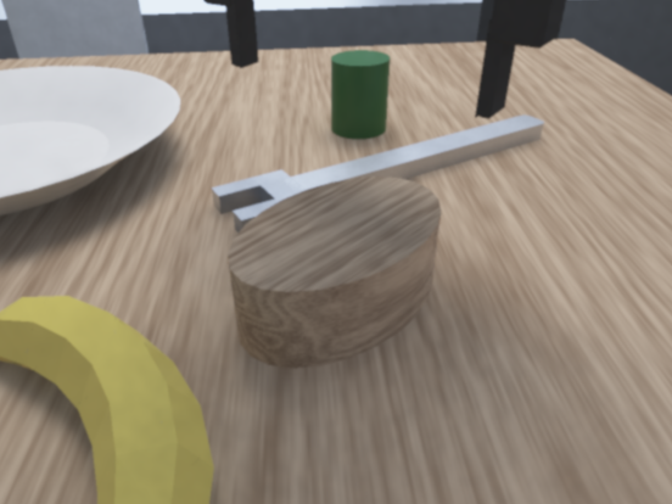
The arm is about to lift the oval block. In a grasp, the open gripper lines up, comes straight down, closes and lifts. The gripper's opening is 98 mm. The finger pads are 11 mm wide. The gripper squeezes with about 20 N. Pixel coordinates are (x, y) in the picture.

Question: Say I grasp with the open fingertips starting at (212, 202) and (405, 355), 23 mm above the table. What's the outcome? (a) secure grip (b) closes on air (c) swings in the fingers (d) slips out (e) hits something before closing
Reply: a
